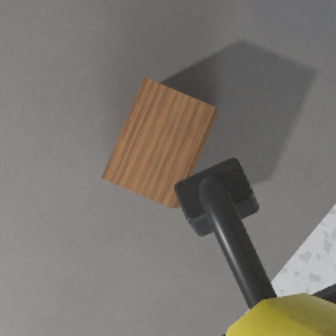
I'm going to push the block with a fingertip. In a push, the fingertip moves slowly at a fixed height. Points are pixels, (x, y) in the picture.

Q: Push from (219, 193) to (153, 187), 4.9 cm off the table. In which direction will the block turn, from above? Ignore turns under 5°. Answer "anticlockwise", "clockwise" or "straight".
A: clockwise
